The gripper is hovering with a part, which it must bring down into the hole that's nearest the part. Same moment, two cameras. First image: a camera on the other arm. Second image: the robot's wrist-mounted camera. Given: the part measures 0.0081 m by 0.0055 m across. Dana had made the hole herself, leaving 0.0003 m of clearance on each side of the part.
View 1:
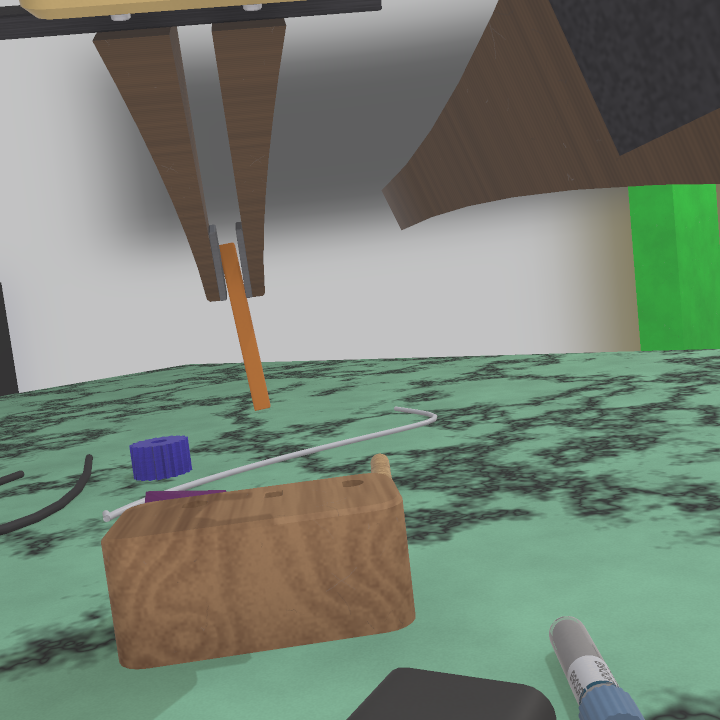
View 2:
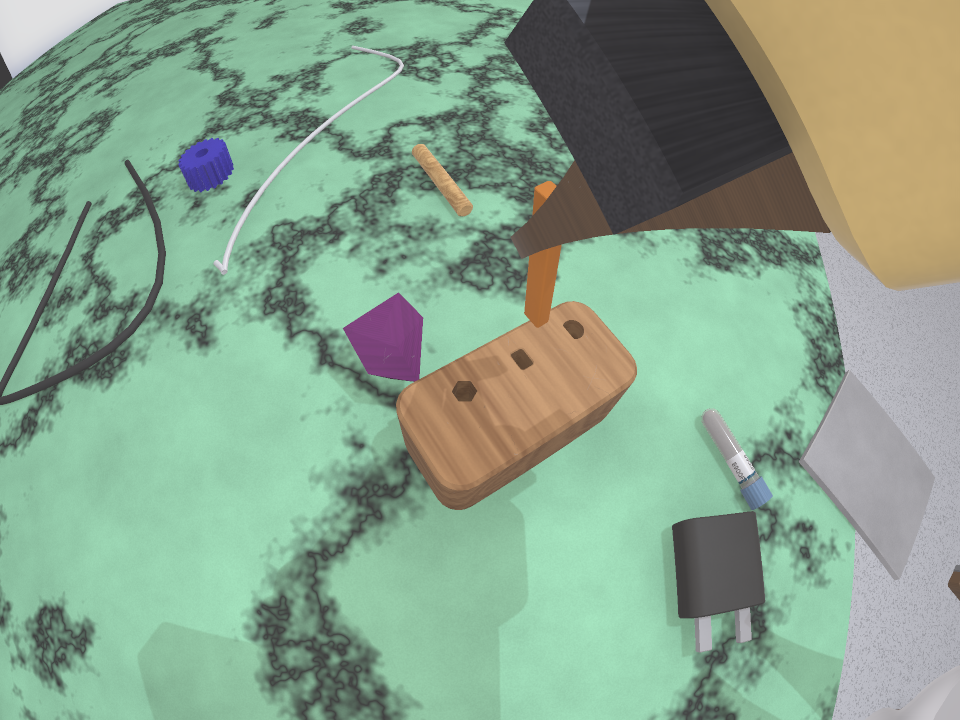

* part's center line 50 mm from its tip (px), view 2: [549, 213]
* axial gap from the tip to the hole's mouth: 31 mm
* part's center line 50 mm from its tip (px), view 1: [231, 267]
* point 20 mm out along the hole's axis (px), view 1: [266, 438]
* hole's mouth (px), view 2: [522, 358]

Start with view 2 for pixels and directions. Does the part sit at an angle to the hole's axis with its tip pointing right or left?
right

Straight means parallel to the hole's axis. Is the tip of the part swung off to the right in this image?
Yes.
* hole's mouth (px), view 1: [273, 493]

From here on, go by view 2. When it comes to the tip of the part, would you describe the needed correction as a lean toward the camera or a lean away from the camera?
Toward

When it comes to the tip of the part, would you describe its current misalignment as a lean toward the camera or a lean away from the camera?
Away
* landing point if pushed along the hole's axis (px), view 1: [273, 494]
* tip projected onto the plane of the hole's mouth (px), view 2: [523, 359]
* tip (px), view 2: [536, 317]

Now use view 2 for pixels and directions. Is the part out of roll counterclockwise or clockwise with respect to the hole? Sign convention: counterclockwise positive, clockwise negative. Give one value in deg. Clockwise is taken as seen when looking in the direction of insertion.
1
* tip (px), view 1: [262, 408]
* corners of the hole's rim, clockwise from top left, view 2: [509, 354], [521, 347], [534, 363], [522, 370]
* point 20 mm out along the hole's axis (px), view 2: [529, 332]

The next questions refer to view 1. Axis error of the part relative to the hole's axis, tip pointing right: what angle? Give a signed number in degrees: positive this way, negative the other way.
5

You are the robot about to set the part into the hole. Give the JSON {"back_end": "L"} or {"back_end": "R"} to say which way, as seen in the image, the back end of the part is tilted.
{"back_end": "L"}
